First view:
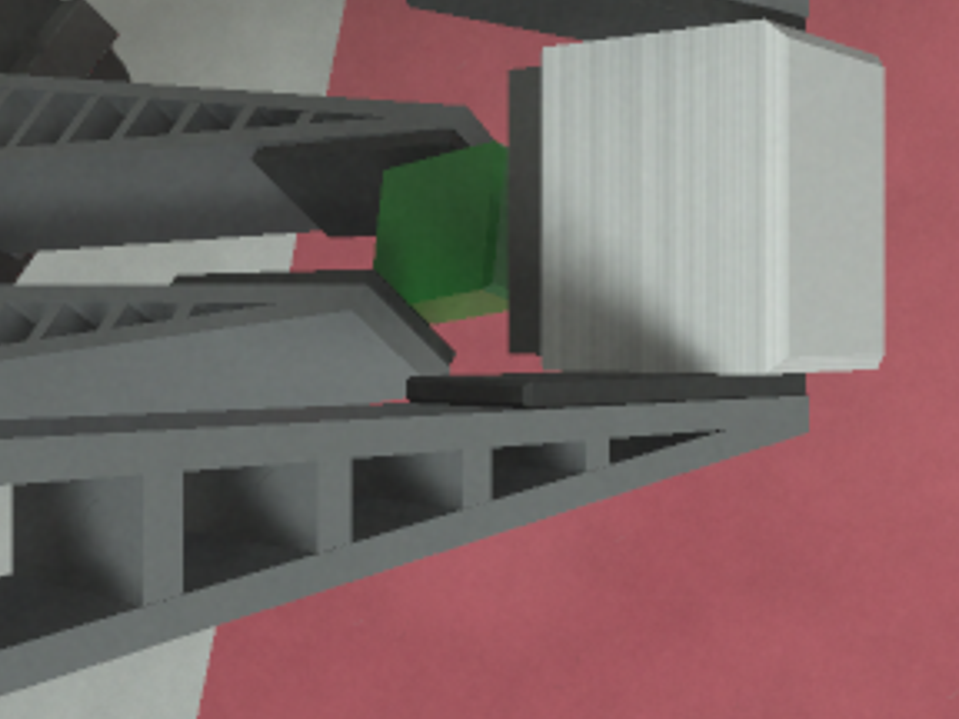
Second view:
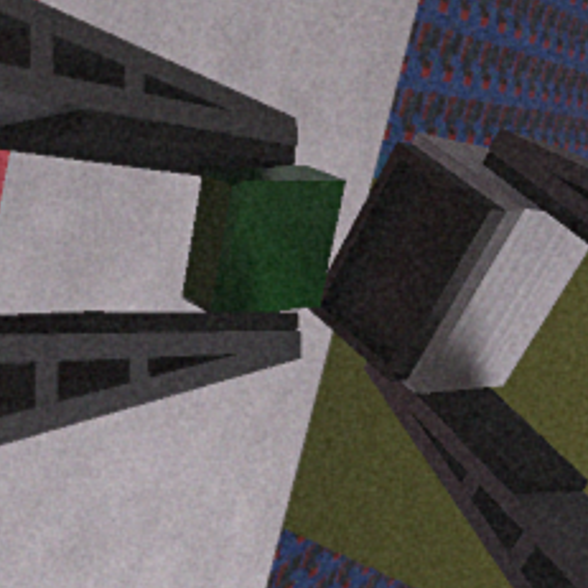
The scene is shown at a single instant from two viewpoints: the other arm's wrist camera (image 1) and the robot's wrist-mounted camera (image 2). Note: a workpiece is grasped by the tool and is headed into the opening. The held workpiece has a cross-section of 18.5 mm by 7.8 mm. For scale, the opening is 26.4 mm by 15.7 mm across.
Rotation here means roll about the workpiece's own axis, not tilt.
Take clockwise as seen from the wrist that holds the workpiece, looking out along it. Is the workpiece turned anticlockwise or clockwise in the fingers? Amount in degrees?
21.7 degrees clockwise
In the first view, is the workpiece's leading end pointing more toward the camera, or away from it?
toward
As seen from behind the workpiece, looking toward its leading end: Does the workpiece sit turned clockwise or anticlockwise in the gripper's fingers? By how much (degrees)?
21.7 degrees clockwise
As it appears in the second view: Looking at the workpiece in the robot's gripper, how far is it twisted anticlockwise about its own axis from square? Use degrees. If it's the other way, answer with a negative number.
-21.7
